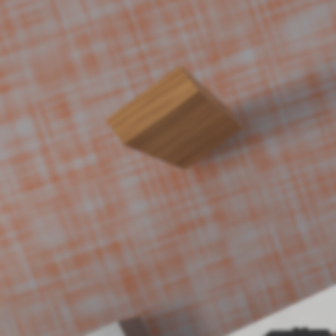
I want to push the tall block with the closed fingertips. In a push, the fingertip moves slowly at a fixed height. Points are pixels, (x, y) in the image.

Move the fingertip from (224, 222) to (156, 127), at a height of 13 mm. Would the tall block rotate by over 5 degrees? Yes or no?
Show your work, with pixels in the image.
In the image, it goes mostly up.
The center of mass is at (182, 124). Projected to the push's height, it's at (198, 134).
The push's line passes left of the center of mass.
Pushing up, left of the center of mass, turns it clockwise.
Answer: Yes
